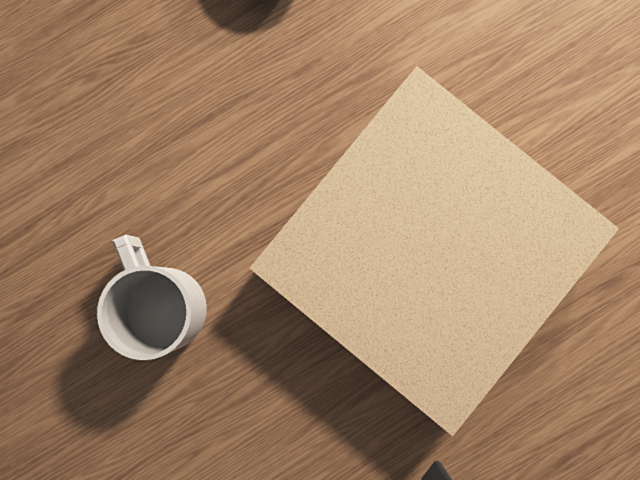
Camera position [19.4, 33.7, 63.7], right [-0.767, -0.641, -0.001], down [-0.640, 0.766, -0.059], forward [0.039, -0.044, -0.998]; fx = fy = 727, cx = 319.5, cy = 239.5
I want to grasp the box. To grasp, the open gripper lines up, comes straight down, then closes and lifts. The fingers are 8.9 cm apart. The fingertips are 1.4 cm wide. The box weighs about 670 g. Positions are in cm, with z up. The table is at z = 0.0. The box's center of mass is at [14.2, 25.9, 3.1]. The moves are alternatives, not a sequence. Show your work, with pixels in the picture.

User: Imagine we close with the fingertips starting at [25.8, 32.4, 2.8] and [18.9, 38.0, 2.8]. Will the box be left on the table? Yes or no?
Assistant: Open fingertips: [272, 221] and [292, 325]
Their height above the table: 2.8 cm
Way in: clear.
The fingers overlap it by 3.4 cm from their tips.
They meet a corner or a slope.
That's too steep for friction to hold.
Answer: Yes

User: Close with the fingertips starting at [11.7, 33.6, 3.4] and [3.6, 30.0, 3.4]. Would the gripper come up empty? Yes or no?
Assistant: Open fingertips: [393, 341] and [497, 371]
Their height above the table: 3.4 cm
Way in: a finger hits the box at [396, 336].
Answer: Yes
